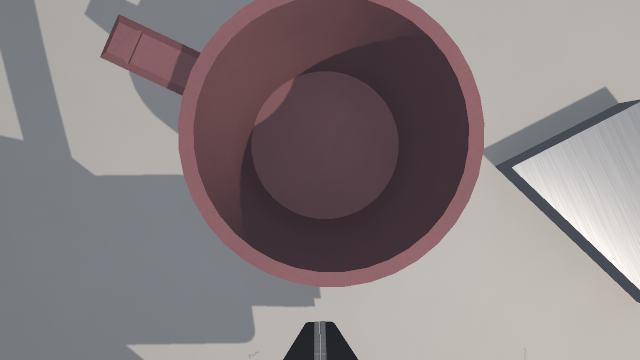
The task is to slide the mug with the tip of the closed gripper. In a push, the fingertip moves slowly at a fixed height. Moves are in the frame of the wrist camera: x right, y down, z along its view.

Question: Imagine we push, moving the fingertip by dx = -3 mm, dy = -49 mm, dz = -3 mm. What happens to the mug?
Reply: It slides along with almost no turn.
